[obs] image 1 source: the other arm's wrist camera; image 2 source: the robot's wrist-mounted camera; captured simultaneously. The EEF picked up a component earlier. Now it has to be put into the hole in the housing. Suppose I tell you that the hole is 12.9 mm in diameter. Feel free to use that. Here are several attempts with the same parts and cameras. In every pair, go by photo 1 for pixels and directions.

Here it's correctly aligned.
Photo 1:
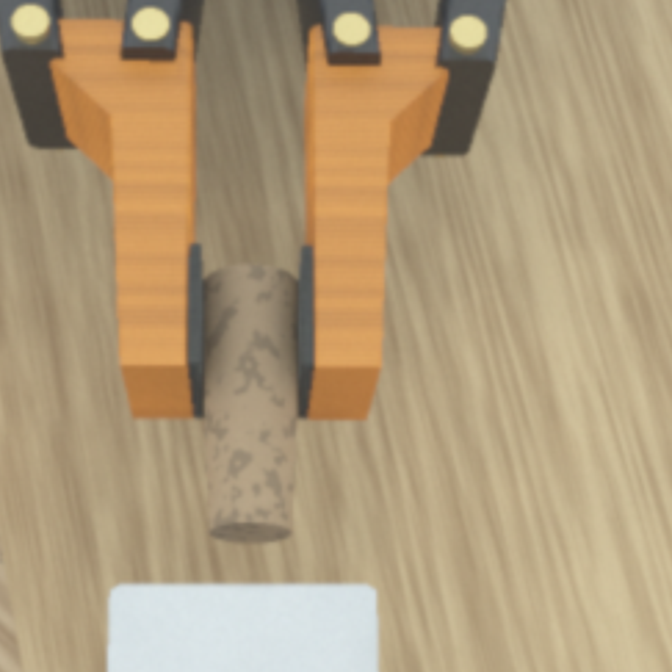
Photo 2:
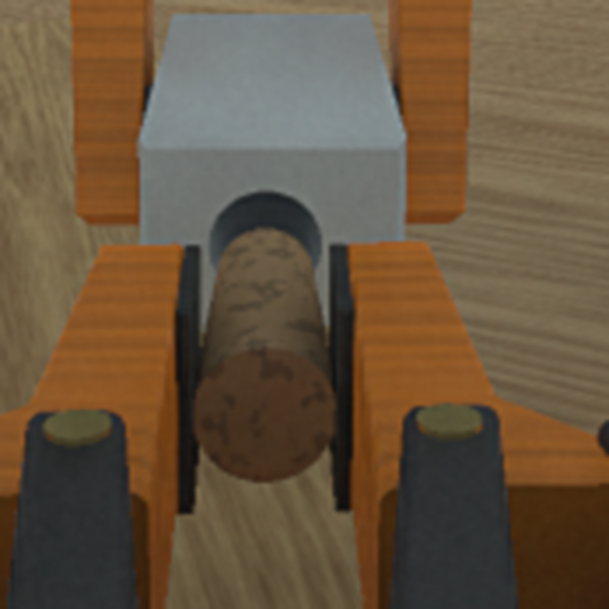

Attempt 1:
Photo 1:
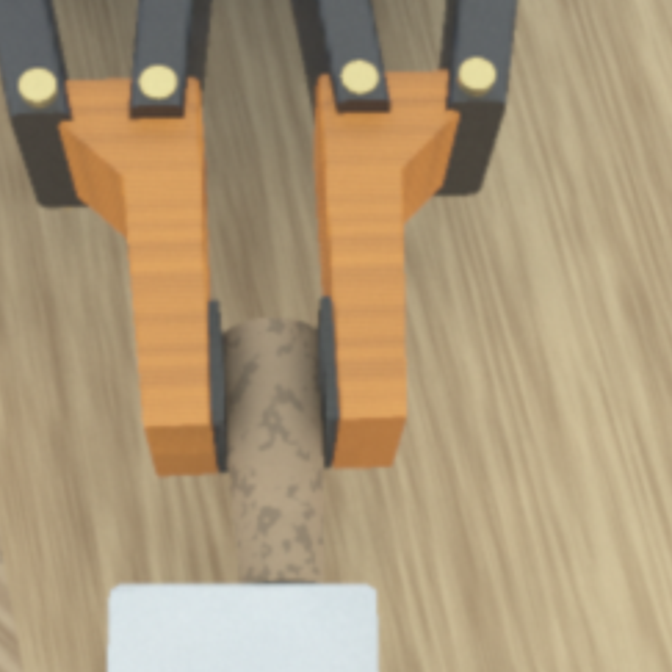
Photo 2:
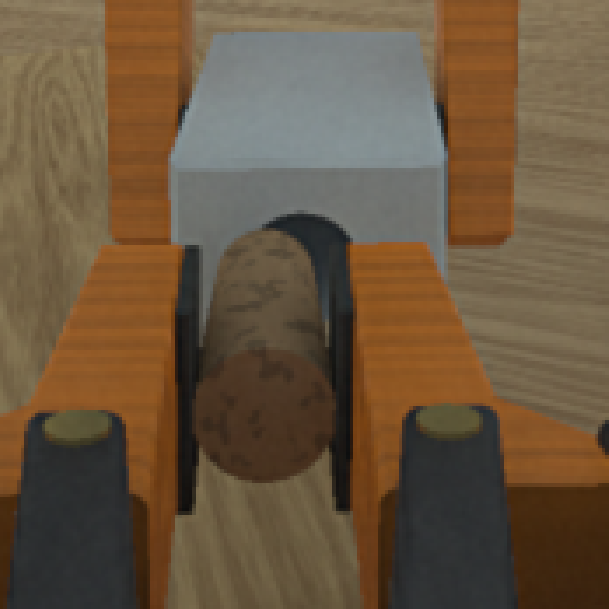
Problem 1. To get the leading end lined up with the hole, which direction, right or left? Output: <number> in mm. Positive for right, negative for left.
-4
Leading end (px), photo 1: [282, 589]
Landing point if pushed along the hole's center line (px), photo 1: [282, 604]
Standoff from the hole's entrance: 2 mm

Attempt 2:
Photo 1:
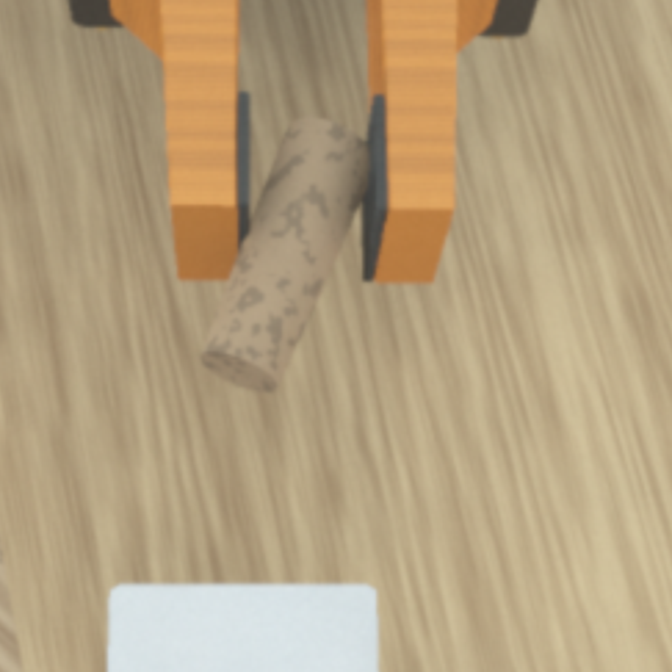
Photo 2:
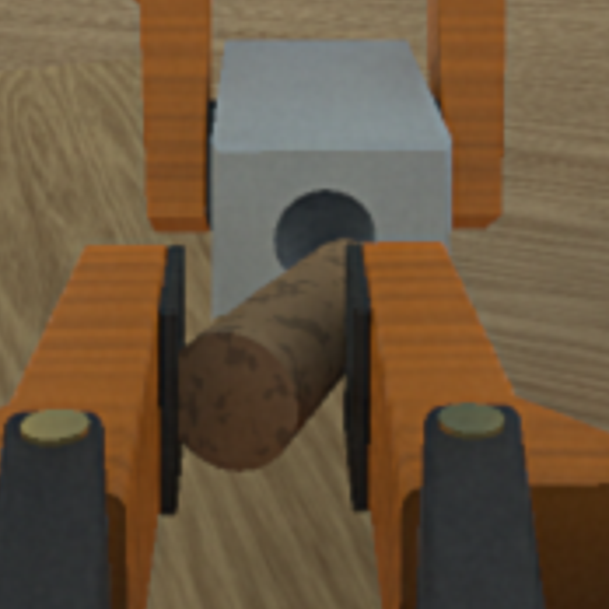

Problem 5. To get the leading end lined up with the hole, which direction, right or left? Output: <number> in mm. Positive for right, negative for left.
2
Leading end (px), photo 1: [239, 372]
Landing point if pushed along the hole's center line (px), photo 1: [238, 598]
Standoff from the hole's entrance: 29 mm

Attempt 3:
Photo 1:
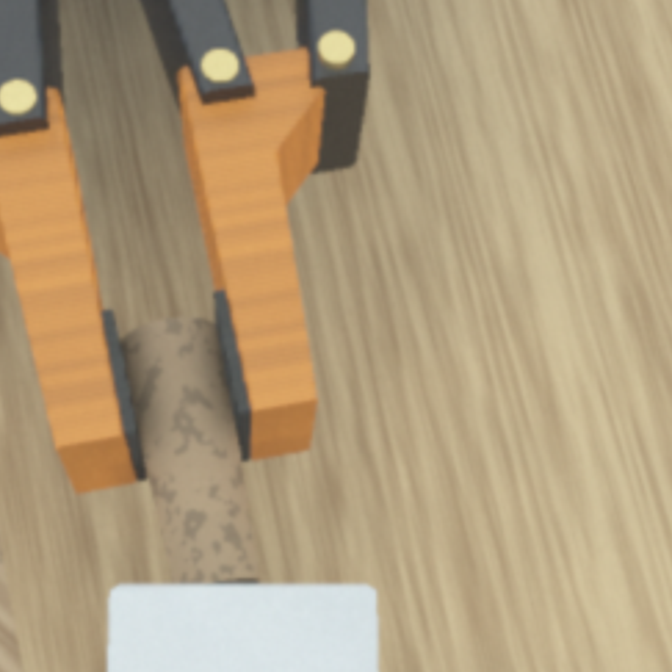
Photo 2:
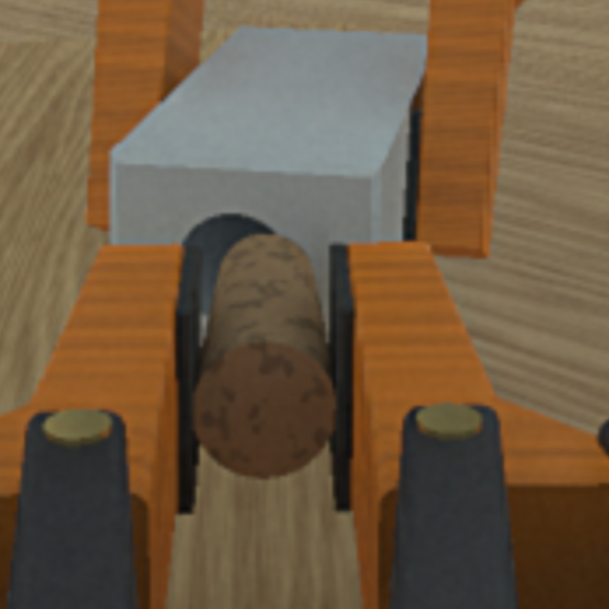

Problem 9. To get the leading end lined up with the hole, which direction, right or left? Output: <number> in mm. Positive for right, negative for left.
4
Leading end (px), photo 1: [218, 589]
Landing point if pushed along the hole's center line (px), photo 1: [218, 605]
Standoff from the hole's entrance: 2 mm

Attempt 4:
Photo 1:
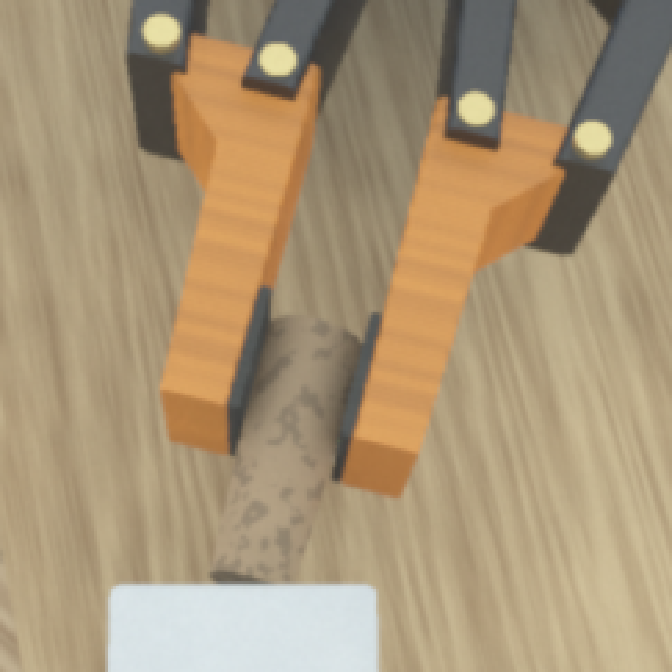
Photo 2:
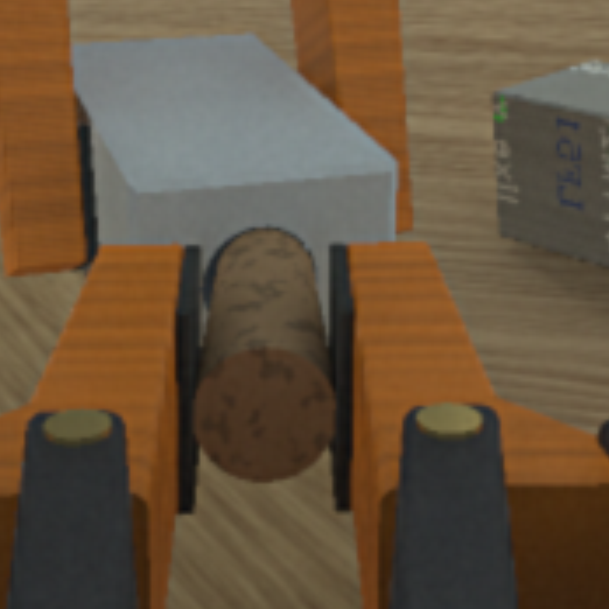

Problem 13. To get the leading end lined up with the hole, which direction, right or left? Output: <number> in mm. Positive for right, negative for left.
0
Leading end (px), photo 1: [250, 585]
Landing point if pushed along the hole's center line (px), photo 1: [250, 602]
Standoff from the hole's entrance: 2 mm
